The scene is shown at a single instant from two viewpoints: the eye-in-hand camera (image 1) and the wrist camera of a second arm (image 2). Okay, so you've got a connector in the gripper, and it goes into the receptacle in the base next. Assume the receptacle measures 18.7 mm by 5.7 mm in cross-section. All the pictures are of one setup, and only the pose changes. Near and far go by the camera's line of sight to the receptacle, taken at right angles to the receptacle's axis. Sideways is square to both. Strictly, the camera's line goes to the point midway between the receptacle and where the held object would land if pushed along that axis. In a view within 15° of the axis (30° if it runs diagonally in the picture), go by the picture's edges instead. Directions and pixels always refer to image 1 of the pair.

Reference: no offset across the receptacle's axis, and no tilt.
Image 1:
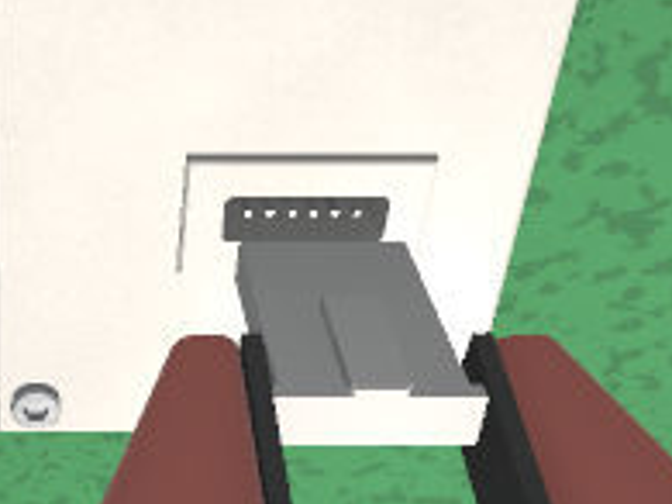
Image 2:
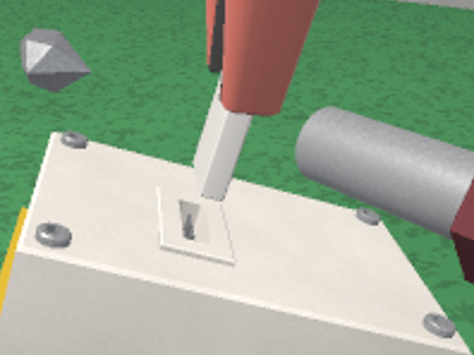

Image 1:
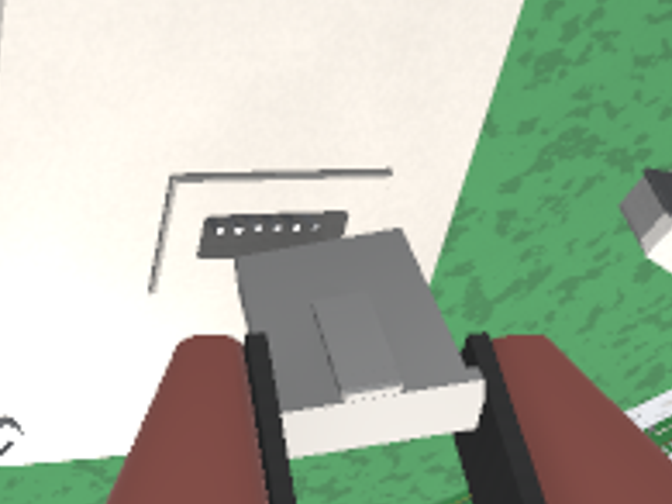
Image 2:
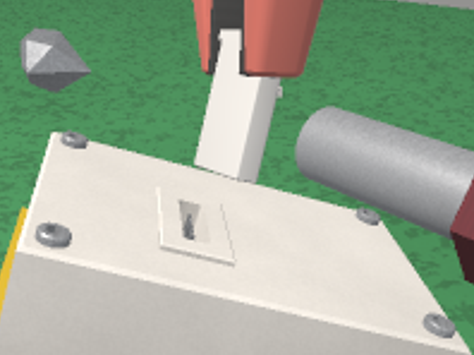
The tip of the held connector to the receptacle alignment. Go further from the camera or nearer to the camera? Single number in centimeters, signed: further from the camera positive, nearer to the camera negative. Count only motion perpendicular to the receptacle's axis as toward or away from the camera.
+0.2

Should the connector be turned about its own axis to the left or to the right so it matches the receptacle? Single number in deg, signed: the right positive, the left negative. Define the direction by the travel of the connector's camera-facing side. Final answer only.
+19

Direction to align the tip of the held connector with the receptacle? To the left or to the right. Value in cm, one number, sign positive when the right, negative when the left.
-0.2

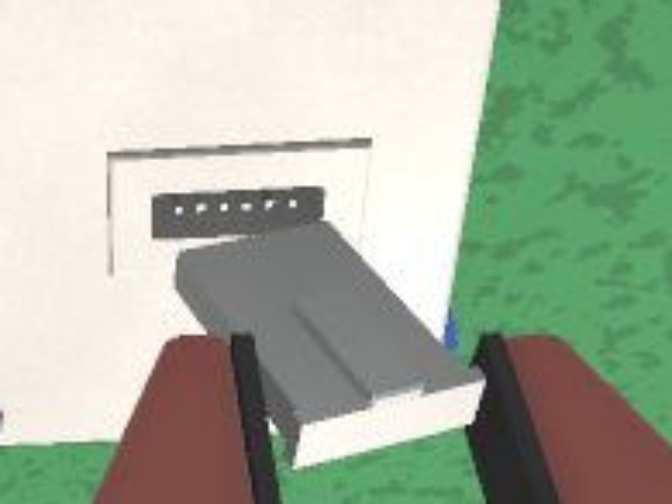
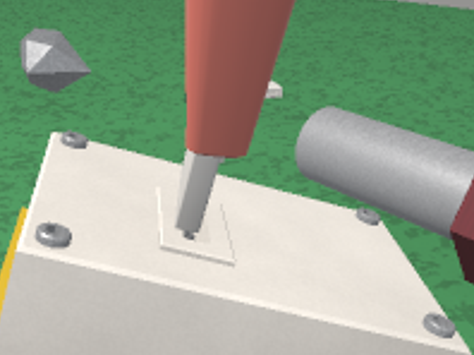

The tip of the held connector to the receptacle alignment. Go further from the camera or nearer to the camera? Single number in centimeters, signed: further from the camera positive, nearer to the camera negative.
-0.3

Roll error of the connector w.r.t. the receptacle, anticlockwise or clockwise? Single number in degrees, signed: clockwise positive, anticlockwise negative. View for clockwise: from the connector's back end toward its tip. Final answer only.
+3

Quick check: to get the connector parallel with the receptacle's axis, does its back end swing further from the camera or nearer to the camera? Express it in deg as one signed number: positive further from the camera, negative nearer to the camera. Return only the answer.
-11

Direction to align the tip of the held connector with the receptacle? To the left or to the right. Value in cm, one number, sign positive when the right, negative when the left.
0.0

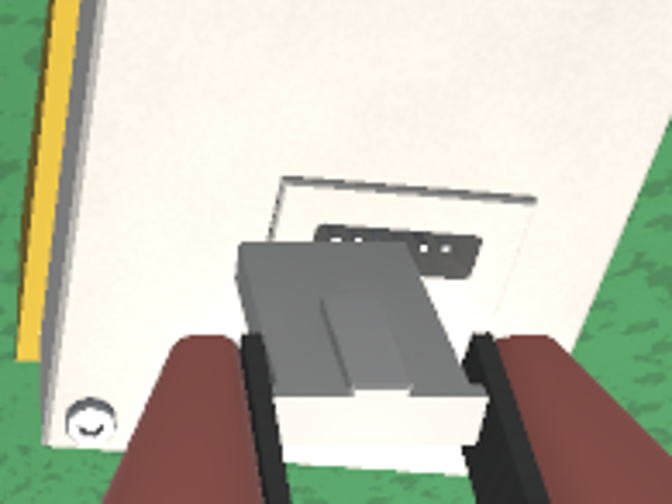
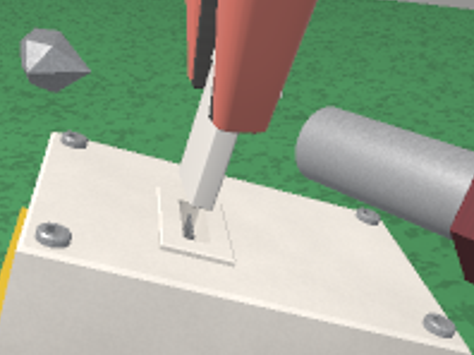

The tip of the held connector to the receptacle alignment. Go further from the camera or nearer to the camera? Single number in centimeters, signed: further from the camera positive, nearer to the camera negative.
+0.5

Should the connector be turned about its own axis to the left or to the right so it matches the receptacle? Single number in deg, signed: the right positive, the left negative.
+5

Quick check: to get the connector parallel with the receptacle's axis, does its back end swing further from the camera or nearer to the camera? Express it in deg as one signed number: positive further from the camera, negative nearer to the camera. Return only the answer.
0

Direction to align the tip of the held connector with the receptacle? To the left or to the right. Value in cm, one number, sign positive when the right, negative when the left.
+0.8

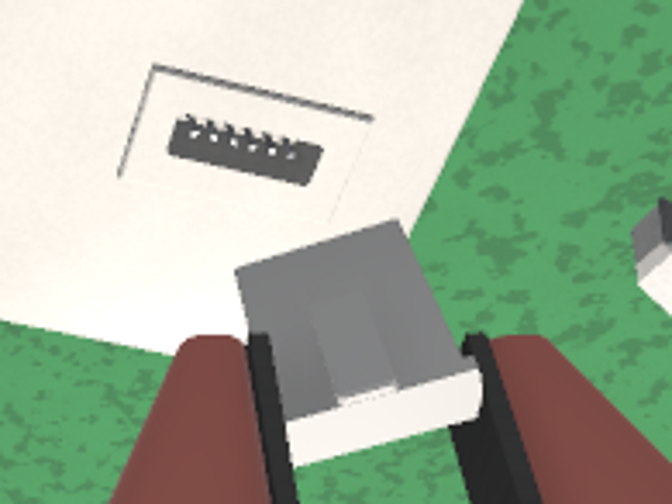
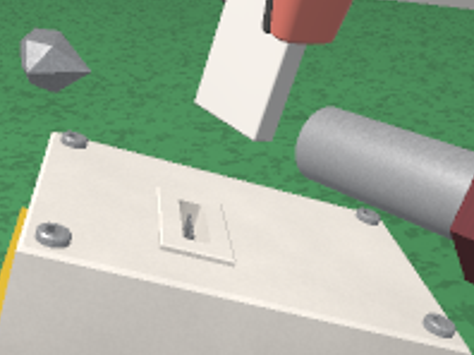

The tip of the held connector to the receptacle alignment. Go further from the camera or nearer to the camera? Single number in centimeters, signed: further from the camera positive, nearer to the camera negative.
-0.3

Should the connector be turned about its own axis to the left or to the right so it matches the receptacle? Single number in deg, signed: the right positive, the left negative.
+34

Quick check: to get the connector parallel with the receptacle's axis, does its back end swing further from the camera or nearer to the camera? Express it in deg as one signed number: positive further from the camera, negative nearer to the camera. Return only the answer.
0

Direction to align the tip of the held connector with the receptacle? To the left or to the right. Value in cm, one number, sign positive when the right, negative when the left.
-0.4
